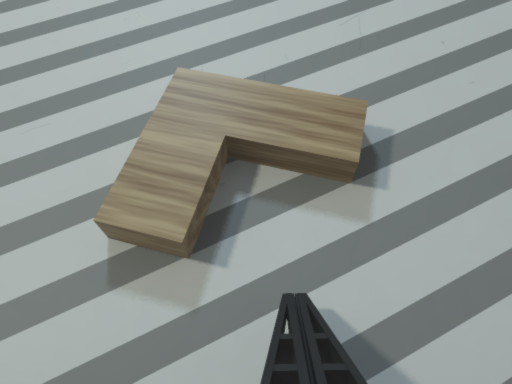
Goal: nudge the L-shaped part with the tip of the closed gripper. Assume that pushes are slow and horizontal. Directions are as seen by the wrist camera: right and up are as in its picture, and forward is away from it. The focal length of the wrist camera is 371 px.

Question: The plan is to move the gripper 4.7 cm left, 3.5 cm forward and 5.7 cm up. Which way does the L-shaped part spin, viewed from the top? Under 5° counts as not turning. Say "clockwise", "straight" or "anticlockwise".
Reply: clockwise

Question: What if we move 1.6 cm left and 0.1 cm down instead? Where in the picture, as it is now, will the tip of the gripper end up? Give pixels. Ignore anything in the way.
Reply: [240, 303]

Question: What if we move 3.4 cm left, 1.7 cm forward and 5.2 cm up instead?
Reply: [188, 129]
